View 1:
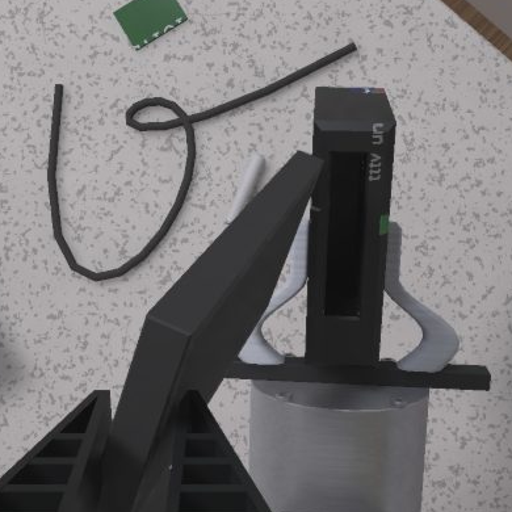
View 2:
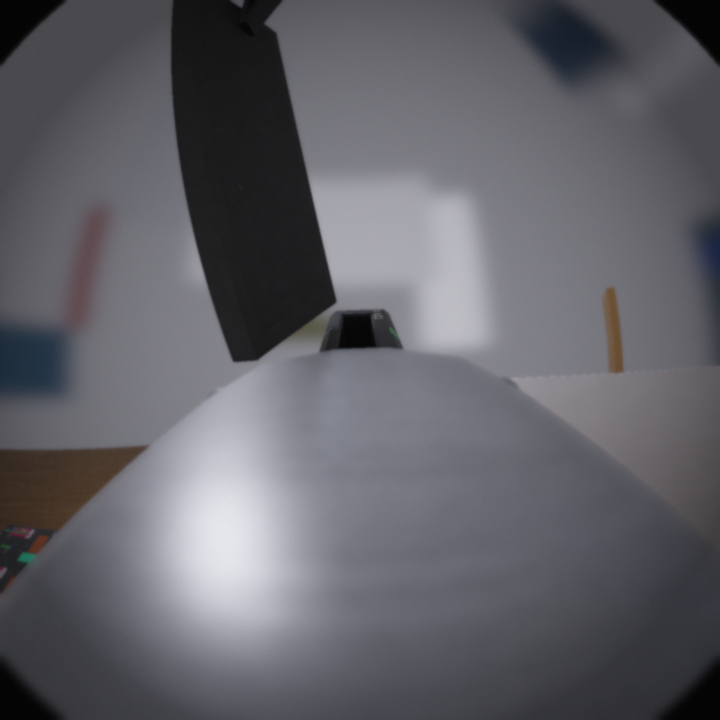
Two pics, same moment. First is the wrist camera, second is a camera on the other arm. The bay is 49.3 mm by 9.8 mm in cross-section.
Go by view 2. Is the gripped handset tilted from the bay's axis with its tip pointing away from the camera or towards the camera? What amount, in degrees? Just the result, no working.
towards, 2°
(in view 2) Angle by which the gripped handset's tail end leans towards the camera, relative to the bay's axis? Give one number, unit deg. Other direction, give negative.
-2
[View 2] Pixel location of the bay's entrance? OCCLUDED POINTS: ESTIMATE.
(357, 336)
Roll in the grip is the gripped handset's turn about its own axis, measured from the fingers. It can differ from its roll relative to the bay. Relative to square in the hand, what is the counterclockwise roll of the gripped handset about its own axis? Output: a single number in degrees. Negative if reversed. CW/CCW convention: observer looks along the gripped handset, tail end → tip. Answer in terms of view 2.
-19
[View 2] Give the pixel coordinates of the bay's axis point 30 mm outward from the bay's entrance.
(352, 225)
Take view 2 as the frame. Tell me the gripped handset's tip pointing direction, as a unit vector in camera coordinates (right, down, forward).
[0.20, 0.90, 0.38]
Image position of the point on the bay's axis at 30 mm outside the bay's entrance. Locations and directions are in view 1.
(347, 277)
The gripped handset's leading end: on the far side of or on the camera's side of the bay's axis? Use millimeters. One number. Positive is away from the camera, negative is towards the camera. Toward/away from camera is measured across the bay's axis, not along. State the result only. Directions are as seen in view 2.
5.0
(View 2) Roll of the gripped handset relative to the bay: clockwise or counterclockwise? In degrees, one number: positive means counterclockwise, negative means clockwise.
-18
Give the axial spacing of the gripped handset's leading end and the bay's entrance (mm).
2.9 mm
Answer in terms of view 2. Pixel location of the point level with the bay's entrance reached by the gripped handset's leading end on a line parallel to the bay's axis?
(296, 335)
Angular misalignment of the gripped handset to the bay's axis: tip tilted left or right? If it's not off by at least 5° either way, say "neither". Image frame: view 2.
right
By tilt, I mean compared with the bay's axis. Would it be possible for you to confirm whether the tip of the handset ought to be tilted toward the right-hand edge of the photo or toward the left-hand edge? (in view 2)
It ought to be tilted toward the left-hand edge.
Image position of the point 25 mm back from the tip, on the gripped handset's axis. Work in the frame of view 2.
(272, 242)
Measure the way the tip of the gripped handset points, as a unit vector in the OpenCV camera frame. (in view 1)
[0.27, -0.36, 0.89]
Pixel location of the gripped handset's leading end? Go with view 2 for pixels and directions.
(295, 326)
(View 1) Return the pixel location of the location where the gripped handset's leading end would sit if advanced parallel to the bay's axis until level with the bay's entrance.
(283, 227)
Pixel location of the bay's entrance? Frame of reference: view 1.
(345, 238)
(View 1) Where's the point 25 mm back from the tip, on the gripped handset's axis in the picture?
(262, 259)
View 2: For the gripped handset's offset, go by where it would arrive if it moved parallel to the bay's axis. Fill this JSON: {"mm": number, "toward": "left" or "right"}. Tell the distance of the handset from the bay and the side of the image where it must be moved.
{"mm": 17.2, "toward": "right"}
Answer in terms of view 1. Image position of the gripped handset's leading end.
(282, 230)
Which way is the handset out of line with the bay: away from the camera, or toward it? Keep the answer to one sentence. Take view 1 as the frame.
It is out of line toward the camera.
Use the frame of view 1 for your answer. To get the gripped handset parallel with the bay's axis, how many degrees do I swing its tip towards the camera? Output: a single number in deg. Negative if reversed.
1
